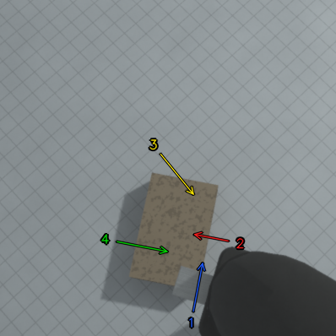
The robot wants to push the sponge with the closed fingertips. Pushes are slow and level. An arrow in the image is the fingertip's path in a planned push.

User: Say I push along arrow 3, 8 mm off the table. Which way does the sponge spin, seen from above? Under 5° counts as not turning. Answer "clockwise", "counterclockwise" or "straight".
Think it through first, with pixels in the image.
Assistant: The push goes from (160, 153) to (193, 194).
In the image, it goes mostly down.
The center of mass is at (175, 231).
The push's line passes right of the center of mass.
Pushing down, right of the center of mass, turns it clockwise.
Answer: clockwise
